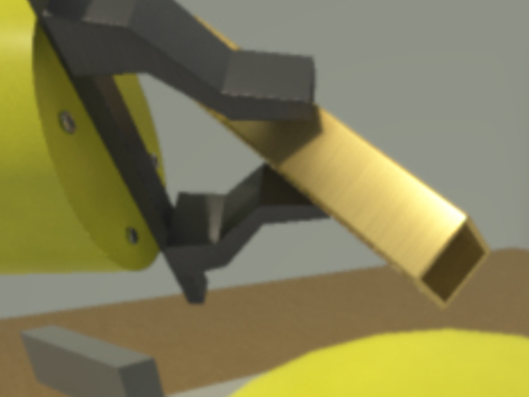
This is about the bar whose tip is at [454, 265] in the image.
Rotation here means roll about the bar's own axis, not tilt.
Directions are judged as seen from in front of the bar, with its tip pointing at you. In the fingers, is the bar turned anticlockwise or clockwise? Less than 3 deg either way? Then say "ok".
Anticlockwise
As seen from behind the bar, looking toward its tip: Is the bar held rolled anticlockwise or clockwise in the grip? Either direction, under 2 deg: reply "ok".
Clockwise
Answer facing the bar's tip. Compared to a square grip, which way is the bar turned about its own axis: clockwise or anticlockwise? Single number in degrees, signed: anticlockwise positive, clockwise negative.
30
